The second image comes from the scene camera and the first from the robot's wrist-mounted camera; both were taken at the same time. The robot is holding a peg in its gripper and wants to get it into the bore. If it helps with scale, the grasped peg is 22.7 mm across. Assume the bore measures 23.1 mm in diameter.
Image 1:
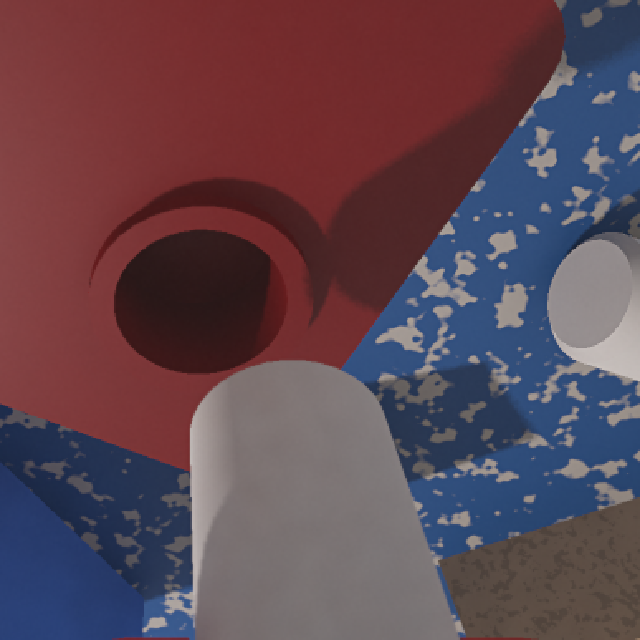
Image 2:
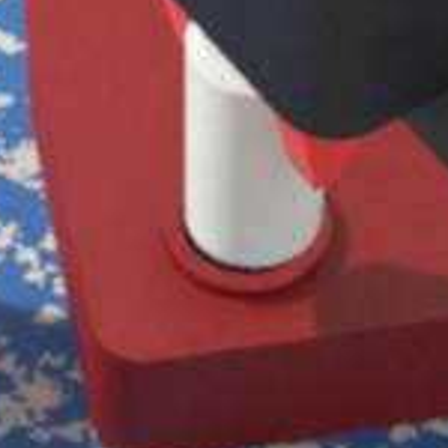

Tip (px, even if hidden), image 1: (285, 425)
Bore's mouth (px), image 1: (200, 305)
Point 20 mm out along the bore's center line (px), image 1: (210, 413)
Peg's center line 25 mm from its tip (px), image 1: (321, 629)
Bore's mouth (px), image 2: (246, 221)
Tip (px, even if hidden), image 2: (253, 220)
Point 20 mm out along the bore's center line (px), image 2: (251, 149)
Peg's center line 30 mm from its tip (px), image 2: (257, 102)
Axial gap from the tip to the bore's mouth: 15.0 mm
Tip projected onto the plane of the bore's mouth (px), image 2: (249, 273)
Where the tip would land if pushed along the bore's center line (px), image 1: (268, 344)
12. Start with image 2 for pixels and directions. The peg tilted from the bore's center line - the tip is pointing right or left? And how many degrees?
Right, 1.3 degrees
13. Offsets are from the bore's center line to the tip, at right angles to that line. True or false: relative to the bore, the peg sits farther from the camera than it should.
False
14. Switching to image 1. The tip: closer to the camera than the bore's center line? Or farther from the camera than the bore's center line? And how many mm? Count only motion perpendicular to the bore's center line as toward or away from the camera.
Farther, 7.9 mm
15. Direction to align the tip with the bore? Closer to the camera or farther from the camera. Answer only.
Closer
